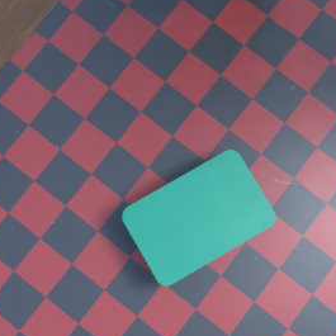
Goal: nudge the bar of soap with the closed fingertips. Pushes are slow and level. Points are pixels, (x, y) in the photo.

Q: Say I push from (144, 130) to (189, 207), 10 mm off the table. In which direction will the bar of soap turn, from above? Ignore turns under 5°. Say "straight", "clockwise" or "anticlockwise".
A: straight
